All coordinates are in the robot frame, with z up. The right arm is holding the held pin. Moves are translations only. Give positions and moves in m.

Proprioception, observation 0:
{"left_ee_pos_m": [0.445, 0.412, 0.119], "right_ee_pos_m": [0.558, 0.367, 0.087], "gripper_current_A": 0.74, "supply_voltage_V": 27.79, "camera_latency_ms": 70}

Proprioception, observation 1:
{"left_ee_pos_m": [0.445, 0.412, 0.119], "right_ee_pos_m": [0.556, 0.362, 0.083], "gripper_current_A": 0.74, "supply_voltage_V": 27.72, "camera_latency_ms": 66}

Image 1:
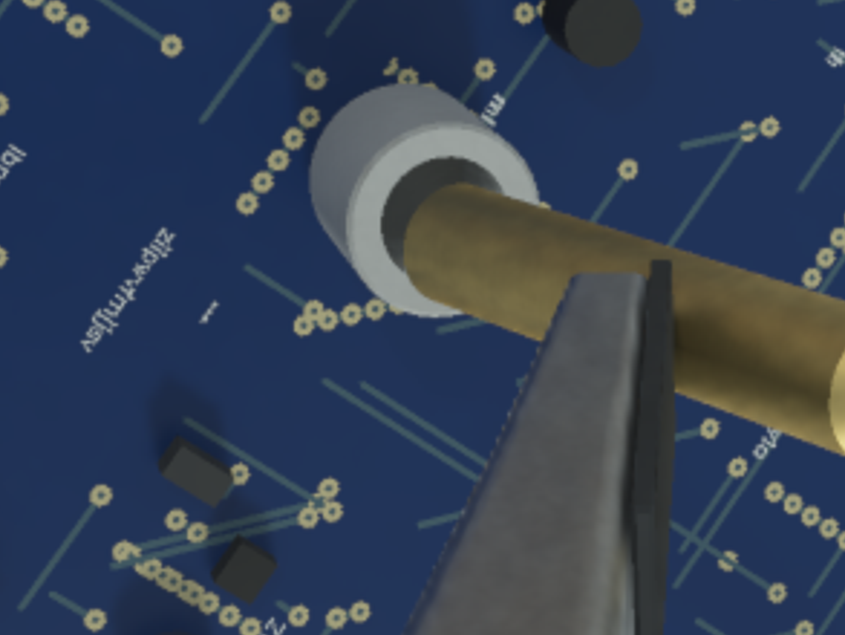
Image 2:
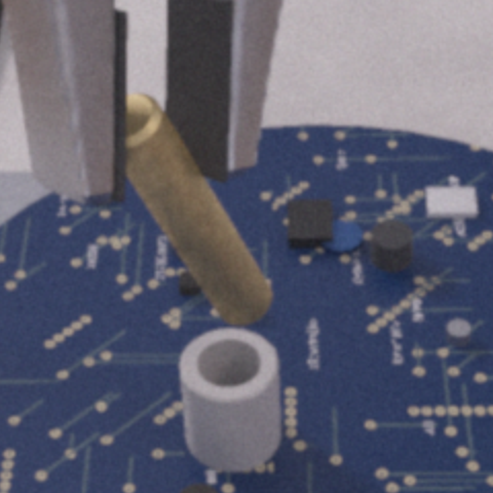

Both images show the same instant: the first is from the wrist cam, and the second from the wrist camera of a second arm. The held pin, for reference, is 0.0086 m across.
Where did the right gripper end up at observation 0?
[0.558, 0.367, 0.087]
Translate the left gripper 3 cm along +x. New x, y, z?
[0.475, 0.412, 0.119]
